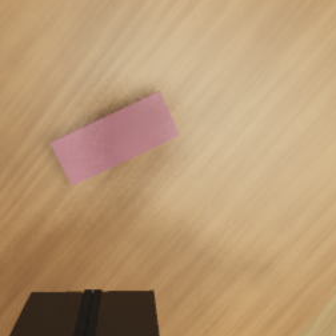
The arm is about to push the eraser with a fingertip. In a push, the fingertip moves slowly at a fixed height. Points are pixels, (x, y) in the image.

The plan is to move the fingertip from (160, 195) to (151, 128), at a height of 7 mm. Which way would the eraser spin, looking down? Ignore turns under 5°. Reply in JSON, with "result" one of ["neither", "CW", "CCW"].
{"result": "CCW"}
